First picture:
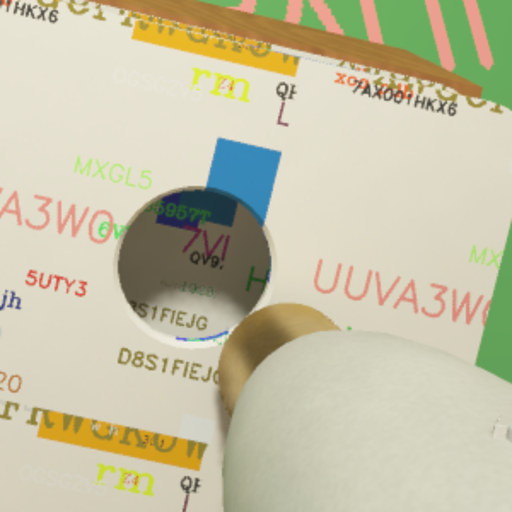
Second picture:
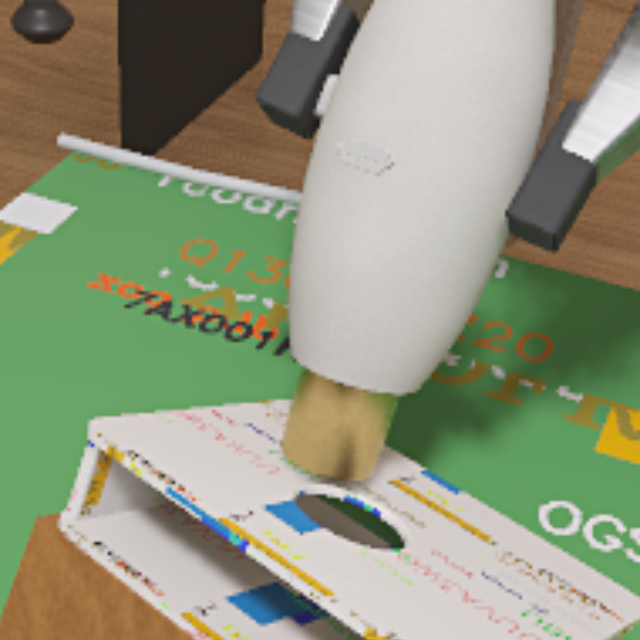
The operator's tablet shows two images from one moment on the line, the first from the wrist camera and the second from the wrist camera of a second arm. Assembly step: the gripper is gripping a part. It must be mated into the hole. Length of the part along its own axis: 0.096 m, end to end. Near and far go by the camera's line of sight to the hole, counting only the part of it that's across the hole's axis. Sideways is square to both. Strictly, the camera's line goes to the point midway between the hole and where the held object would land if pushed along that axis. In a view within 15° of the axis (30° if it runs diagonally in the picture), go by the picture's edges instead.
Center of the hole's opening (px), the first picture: x=195, y=267
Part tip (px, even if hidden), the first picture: x=282, y=368
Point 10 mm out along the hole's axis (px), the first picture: x=203, y=290
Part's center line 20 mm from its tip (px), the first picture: x=328, y=431
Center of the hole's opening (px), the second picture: x=352, y=516
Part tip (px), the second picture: x=326, y=460
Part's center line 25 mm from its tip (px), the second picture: x=360, y=349
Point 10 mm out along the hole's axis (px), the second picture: x=372, y=472
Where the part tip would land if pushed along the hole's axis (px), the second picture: x=321, y=470
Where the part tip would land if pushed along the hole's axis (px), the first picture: x=279, y=361
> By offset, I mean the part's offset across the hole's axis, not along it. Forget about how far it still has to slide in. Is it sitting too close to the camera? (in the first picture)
No
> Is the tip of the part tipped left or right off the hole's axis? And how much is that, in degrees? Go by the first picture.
5° left
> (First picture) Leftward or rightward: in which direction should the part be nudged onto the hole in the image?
Leftward
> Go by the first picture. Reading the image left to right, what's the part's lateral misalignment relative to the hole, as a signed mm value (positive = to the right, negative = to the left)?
+6.1 mm
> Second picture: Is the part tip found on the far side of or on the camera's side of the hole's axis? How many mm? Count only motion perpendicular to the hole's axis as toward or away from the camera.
17.6 mm to the far side
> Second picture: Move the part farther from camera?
No
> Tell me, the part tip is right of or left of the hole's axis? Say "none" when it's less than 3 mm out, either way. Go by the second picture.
Left
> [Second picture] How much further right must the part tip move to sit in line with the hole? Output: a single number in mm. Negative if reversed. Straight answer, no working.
9.6
